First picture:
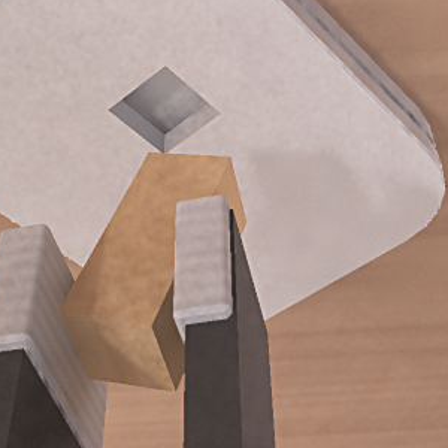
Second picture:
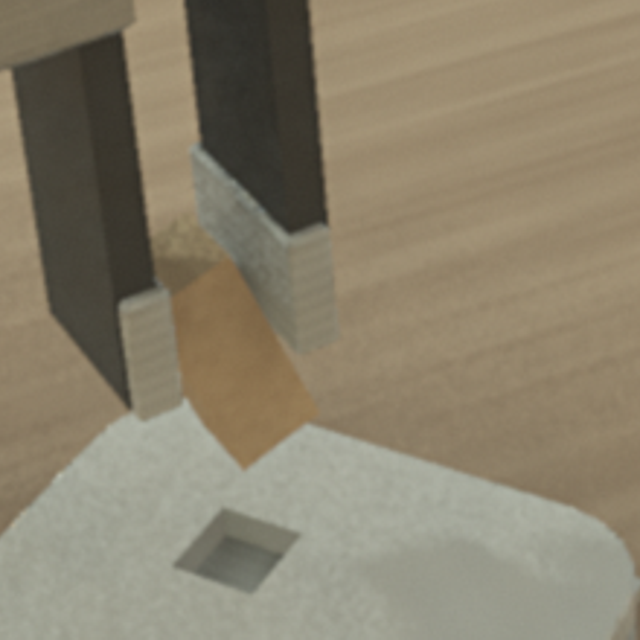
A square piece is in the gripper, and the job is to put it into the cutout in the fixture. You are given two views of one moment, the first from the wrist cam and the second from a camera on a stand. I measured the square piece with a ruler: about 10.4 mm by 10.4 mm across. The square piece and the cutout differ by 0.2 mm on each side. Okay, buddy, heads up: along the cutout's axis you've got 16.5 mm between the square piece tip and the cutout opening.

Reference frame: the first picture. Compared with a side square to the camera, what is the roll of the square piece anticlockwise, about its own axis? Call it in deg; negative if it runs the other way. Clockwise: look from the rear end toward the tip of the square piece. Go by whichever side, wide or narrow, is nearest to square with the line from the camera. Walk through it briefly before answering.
Across its tip, its midline runs from (159, 185) to (239, 190)
Square to the camera, that would run from (159, 168) to (237, 206)
So it's rolled about 31° anticlockwise
=> 31

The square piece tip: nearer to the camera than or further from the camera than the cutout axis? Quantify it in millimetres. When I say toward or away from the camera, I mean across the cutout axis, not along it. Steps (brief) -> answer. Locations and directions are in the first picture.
The first picture: tip at (198, 187), cutout at (164, 111)
The second picture: tip at (260, 418), cutout at (237, 550)
Let g be the gap along the axis, d the offset away from the first picture's camera, and s the offset to the right in the first picture
s ≈ 4.5 mm
In the first picture it looks 8.9 mm out along the axis: 0.62 g + 0.78 d - 0.02 s = 8.9
In the second picture it looks 13.7 mm out along the axis: 0.74 g - 0.66 d + 0.1 s = 13.7
Solving: g = 16.5 mm, d = -1.6 mm
=> Nearer, 1.6 mm

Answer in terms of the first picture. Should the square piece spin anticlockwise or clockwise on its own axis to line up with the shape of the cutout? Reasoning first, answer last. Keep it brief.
Across its tip, its midline runs from (159, 185) to (239, 190)
Matched to the cutout, that would run from (169, 201) to (229, 173)
So it's rolled about 30° clockwise
=> Anticlockwise

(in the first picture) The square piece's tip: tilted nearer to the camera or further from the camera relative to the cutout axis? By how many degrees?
Nearer, 2°

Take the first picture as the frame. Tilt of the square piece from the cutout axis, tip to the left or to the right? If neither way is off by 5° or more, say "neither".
Right

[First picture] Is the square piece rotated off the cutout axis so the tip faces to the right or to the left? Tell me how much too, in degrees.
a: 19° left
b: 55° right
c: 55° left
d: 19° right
d

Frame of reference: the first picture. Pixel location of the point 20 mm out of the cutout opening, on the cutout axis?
(159, 216)

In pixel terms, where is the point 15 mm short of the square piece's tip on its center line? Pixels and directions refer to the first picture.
(153, 278)

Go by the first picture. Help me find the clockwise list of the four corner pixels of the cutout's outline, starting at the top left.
(107, 110), (165, 65), (221, 113), (163, 154)

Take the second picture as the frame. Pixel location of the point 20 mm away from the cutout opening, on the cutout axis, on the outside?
(220, 411)

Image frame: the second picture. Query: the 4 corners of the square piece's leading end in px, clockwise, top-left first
(201, 423), (276, 367), (320, 412), (243, 471)

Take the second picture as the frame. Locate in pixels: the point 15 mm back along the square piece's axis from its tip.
(206, 328)

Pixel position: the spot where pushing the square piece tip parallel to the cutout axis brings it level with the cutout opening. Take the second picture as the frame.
(272, 531)

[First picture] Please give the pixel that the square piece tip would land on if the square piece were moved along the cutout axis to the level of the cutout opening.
(198, 103)
